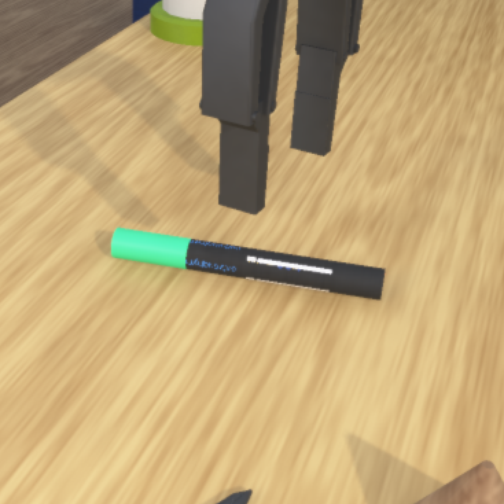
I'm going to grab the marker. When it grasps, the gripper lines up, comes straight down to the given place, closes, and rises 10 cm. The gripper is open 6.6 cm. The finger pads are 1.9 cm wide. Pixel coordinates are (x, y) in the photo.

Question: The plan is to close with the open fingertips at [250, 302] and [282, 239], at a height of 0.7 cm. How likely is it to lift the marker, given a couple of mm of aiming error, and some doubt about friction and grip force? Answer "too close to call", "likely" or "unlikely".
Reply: likely
